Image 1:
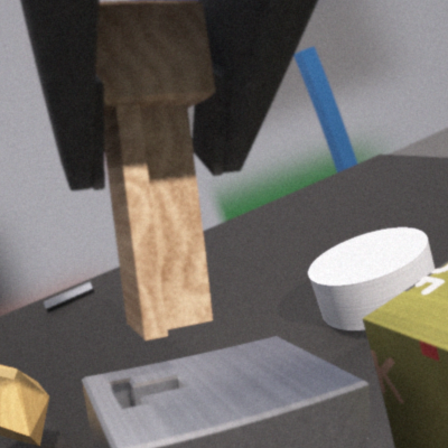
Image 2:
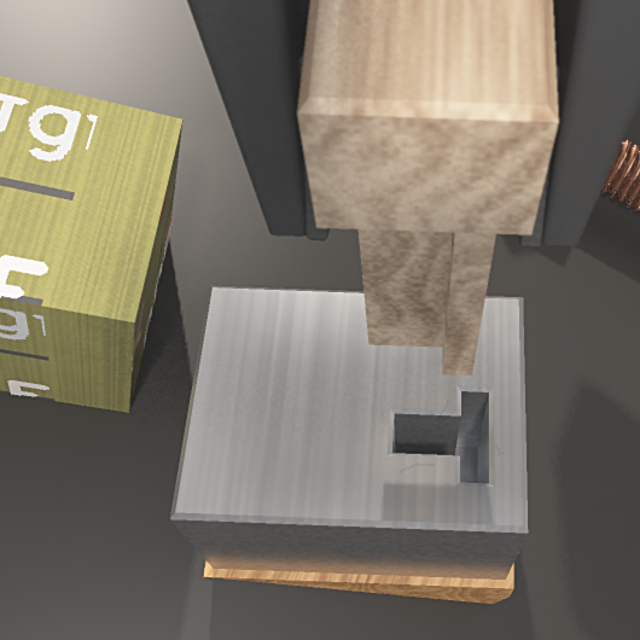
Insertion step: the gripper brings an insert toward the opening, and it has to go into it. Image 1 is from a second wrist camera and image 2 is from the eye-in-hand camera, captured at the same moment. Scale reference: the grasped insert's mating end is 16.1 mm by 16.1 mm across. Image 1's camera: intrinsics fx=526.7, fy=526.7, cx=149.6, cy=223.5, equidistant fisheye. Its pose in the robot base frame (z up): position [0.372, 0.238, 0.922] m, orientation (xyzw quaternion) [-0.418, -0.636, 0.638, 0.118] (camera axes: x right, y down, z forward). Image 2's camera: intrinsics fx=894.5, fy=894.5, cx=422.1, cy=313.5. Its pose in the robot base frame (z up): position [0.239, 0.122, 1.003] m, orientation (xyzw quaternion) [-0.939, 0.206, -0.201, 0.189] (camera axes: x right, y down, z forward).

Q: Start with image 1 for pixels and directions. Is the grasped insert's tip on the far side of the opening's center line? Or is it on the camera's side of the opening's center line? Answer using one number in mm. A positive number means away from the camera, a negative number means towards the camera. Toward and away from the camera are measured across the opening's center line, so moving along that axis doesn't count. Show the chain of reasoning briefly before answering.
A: Image 1: leading end at (171,324), opening at (149,387)
Image 2: leading end at (421,326), opening at (441,433)
Let g be the gap along the axis, d the offset away from image 1's camera, and s the offset to the right in image 1
s ≈ 6.6 mm
In image 1 it looks 12.8 mm out along the axis: 0.92 g + 0.39 d - 0.01 s = 12.8
In image 2 it looks 16.2 mm out along the axis: 0.35 g - 0.92 d + 0.16 s = 16.2
Solving: g = 18.1 mm, d = -9.6 mm
So: -9.6
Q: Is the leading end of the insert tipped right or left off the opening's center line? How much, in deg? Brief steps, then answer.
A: Leading end at (171,324)
50 mm back along its center line: (143,89)
If it were straight, that would be at (144,88)
The difference has a component of 1.4 px left
At about 4.81 px/mm, that's 1.4 / 4.81 = 0.3 mm
Its back end leans asin(0.3 / 50) = 0° that way
So: 0°
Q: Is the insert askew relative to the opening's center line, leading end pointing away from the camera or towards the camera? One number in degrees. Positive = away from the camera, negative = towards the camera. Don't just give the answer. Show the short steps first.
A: Leading end at (171,324)
50 mm back along its center line: (143,89)
If it were straight, that would be at (144,88)
The difference has a component of 1.0 px away from the camera
At about 0.79 px/mm, that's 1.0 / 0.79 = 1.3 mm
Its back end leans asin(1.3 / 50) = 1° that way, so its leading end points towards the camera
So: -1
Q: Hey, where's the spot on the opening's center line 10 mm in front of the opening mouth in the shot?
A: (144,348)
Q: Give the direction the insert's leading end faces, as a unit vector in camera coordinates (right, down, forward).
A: [0.12, 0.99, 0.07]
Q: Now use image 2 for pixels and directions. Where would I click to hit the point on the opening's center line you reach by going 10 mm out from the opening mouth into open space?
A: (443,411)
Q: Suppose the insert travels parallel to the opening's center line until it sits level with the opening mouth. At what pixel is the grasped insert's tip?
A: (419,373)
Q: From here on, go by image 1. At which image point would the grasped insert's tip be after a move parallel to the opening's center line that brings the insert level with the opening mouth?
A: (180,400)
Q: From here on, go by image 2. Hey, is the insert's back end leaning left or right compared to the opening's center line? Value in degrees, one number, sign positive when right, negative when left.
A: 0
